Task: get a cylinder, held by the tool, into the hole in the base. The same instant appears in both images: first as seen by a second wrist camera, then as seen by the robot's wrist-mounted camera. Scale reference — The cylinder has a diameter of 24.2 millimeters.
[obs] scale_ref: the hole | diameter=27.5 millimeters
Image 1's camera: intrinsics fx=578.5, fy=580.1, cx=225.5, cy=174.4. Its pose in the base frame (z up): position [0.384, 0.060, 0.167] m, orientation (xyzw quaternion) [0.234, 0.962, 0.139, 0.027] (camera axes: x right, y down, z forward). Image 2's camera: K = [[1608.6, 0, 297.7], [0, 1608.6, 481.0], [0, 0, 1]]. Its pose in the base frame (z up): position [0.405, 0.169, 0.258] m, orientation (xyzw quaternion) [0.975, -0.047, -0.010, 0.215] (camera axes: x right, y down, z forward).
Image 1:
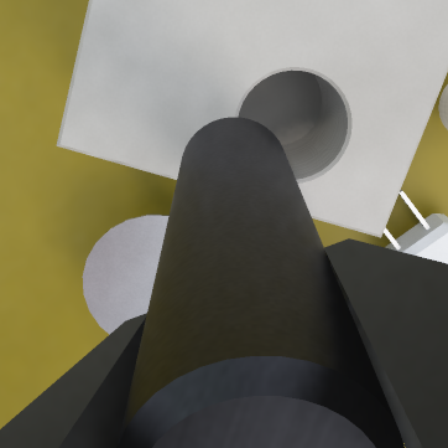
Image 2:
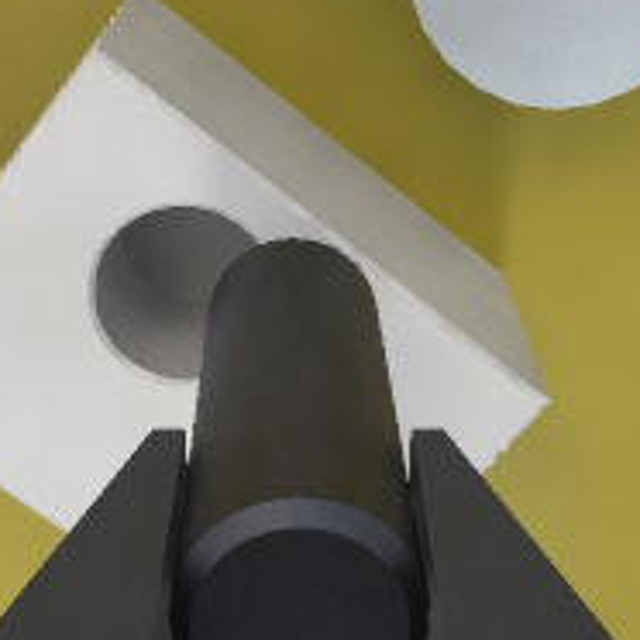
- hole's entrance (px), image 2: [184, 297]
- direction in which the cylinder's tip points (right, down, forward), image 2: [-0.01, -0.40, 0.92]

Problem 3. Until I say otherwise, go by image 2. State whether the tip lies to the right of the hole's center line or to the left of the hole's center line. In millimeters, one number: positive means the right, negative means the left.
+16

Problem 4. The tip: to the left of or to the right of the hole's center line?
right

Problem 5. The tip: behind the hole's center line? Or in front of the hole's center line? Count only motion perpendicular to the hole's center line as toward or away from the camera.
in front
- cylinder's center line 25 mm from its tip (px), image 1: [237, 205]
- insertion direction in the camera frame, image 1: [-0.01, -0.28, 0.96]
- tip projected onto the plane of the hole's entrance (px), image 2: [293, 291]
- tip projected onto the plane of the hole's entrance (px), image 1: [232, 154]

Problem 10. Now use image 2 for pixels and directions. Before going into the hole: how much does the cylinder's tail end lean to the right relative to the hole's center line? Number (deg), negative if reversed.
0
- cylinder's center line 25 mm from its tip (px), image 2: [294, 376]
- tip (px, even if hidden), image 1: [233, 166]
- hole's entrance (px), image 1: [292, 127]
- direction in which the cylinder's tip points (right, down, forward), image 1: [-0.01, -0.30, 0.95]
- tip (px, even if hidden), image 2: [293, 316]

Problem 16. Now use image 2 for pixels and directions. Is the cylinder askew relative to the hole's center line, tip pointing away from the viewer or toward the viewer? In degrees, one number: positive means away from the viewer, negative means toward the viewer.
+1
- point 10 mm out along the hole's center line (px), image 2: [180, 318]

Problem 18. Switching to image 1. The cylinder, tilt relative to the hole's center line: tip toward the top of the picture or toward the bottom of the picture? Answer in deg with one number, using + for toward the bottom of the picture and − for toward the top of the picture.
-1
